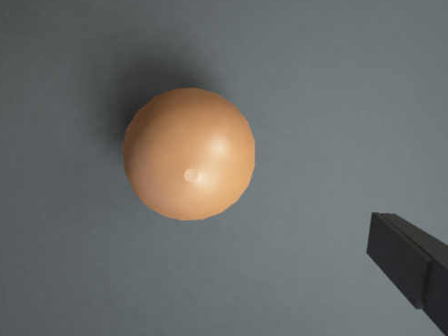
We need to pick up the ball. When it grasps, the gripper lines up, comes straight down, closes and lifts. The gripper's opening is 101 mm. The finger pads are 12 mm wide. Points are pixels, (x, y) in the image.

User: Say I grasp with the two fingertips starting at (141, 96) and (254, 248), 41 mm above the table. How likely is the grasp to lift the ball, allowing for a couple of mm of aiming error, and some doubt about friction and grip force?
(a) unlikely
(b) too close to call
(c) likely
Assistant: c
